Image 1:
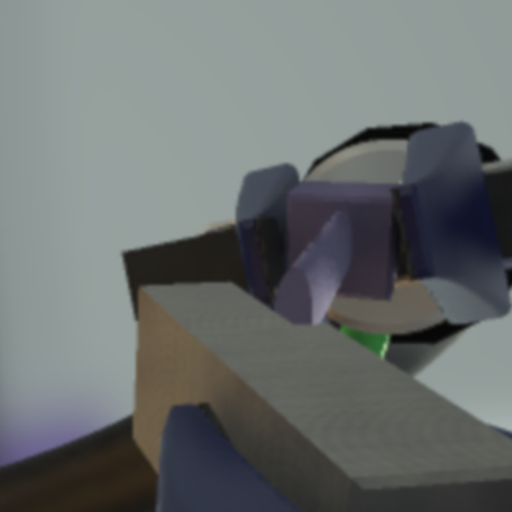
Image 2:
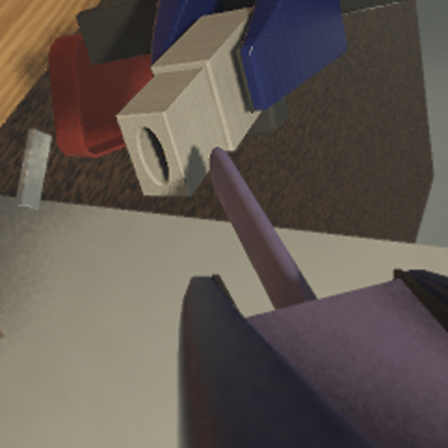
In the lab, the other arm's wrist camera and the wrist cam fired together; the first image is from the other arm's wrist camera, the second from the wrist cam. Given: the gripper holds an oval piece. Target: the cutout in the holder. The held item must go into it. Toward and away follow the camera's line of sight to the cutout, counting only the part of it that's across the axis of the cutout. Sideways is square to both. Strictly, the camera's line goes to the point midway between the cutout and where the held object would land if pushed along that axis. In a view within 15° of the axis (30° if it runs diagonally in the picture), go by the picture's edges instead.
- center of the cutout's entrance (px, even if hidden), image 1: (179, 359)
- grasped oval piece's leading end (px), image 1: (292, 318)
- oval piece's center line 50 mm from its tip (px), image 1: (333, 253)
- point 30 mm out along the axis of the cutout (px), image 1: (115, 294)
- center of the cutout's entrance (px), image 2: (152, 157)
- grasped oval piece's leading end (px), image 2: (223, 177)
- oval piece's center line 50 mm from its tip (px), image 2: (306, 324)
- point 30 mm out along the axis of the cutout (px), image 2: (84, 239)
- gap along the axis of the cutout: 2.0 mm
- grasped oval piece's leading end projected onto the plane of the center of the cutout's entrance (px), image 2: (227, 172)
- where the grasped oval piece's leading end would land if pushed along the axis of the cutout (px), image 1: (299, 323)
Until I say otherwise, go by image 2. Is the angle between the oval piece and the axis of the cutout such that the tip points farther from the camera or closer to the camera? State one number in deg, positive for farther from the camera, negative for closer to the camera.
28
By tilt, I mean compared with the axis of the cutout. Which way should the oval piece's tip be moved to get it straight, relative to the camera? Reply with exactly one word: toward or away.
toward
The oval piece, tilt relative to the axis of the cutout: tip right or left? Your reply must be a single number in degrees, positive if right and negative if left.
-21
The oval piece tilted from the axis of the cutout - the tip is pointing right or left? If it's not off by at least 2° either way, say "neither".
left
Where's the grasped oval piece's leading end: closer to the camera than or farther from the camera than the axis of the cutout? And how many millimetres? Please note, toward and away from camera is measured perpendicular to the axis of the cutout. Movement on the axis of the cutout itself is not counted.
closer, 8.4 mm
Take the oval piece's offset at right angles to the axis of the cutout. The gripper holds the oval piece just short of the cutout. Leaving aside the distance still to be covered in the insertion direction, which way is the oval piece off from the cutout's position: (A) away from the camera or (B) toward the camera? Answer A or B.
B
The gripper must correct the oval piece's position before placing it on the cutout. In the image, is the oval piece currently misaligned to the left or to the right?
To the right
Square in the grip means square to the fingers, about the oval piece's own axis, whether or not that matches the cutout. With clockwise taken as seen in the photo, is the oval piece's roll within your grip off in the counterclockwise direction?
Yes
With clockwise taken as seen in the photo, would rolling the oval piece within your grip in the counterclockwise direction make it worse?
Yes
